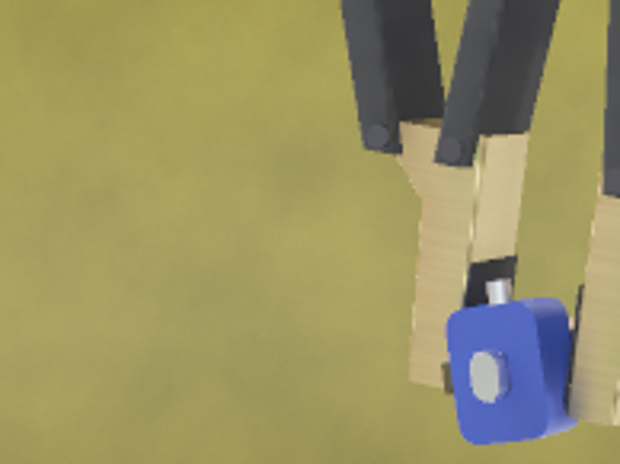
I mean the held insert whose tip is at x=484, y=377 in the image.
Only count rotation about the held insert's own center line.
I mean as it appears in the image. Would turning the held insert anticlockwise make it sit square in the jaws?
no
